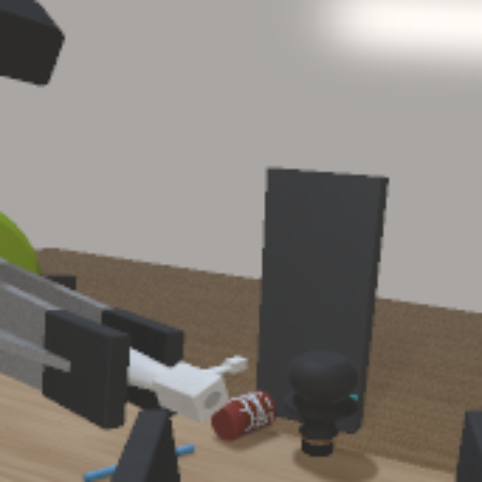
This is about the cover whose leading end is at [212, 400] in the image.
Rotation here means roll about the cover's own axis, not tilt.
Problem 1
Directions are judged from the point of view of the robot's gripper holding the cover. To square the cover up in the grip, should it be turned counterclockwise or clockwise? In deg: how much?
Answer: counterclockwise, 25°
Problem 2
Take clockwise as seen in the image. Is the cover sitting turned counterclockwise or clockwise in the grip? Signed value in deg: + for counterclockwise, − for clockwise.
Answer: 25
